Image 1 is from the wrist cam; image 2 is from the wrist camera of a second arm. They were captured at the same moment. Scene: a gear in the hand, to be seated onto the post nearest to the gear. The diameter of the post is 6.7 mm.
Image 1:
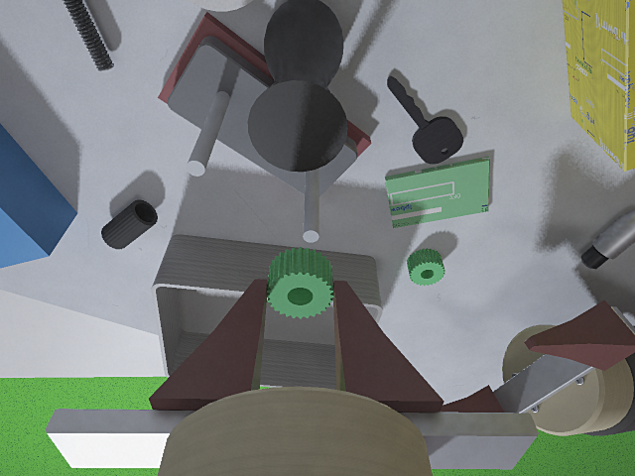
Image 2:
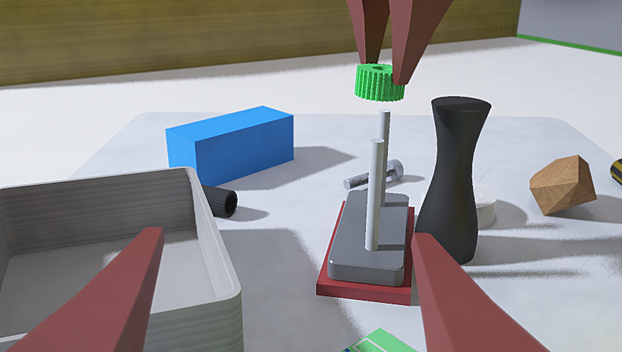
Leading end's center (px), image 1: (300, 271)
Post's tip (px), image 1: (310, 236)
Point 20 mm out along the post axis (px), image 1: (310, 271)
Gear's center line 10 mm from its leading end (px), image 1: (300, 290)
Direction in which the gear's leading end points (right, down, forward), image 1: [-0.02, -0.63, 0.78]
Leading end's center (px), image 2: (378, 95)
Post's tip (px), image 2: (377, 140)
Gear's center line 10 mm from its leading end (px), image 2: (381, 74)
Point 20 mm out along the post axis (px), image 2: (379, 100)
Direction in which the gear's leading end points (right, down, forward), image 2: [-0.06, 0.92, 0.38]
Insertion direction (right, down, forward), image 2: [-0.01, 0.92, 0.39]
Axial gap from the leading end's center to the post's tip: 21.3 mm
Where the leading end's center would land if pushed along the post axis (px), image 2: (376, 137)
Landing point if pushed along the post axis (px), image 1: (302, 233)
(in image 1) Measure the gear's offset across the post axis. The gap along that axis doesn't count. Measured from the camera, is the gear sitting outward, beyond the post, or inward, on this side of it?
Inward
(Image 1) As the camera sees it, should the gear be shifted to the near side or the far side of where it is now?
the far side
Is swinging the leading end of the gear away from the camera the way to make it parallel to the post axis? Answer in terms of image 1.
No
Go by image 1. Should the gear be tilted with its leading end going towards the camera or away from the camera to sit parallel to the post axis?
Towards
